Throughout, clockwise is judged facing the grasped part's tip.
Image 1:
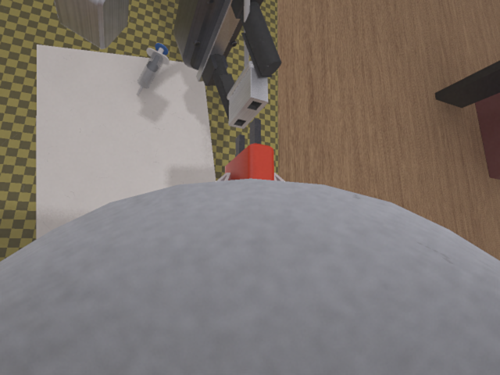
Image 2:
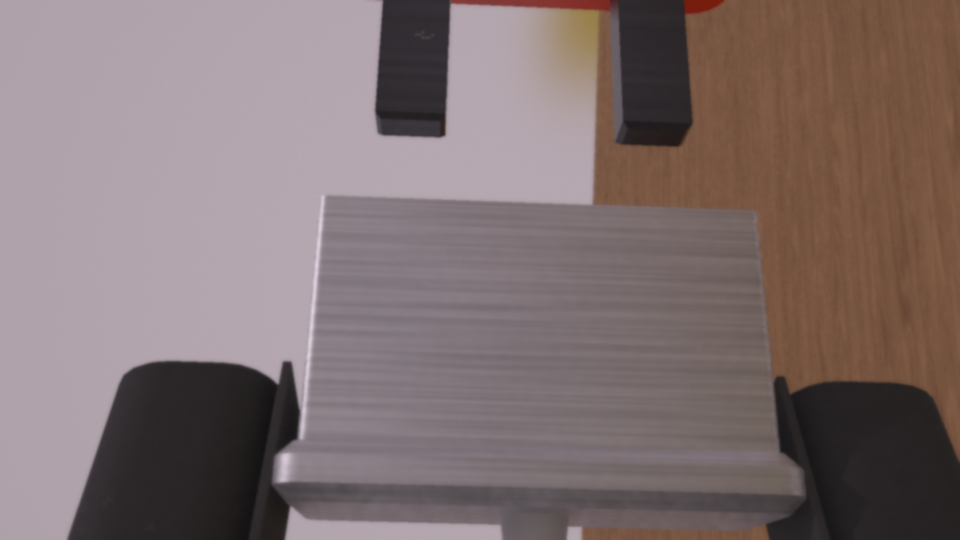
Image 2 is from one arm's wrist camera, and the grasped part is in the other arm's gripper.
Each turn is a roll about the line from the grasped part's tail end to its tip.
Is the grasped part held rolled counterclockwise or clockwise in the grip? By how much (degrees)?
25 deg counterclockwise
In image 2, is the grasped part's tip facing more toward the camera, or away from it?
toward
